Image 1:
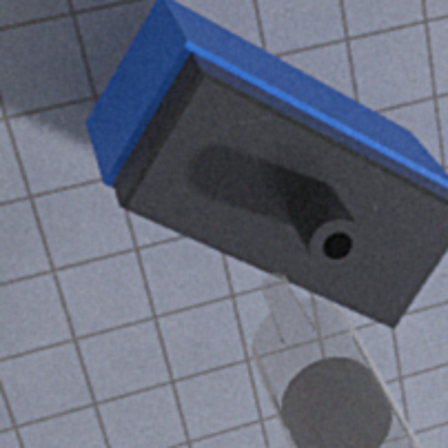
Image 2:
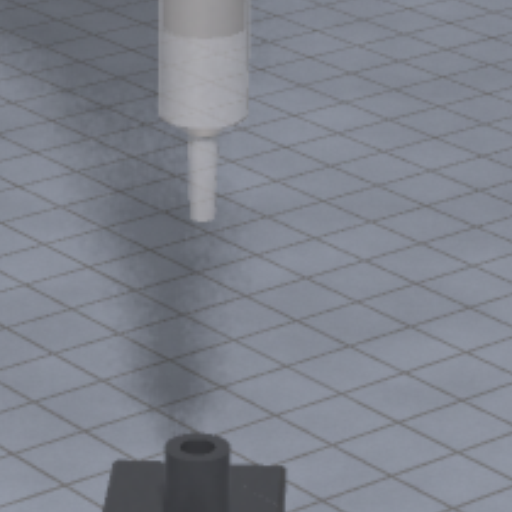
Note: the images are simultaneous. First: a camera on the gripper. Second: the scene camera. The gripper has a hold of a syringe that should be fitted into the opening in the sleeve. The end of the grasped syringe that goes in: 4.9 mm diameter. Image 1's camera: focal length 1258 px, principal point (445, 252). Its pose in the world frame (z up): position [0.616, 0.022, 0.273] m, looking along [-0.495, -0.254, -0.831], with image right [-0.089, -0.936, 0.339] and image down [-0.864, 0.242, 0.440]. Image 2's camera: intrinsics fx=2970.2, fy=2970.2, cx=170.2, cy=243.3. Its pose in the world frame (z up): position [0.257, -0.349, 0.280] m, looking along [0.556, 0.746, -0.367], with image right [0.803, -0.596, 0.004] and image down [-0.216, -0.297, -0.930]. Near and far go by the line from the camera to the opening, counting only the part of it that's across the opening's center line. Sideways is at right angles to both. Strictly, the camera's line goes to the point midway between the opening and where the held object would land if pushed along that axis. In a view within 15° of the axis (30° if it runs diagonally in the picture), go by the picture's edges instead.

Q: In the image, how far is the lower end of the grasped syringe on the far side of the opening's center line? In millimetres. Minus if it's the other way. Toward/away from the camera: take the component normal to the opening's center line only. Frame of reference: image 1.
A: -17.3
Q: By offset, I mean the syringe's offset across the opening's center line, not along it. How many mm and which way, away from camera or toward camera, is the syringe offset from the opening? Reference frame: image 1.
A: 17.3 mm toward the camera.
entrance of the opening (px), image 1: (337, 246)
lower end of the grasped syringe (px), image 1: (274, 284)
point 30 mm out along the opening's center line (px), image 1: (389, 329)
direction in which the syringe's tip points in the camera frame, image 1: [-0.34, -0.44, 0.83]
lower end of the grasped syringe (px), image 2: (202, 217)
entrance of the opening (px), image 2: (197, 447)
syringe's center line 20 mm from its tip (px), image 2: (203, 97)
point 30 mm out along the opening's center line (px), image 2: (199, 267)
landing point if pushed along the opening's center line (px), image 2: (201, 391)
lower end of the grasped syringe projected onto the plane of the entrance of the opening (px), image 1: (233, 201)
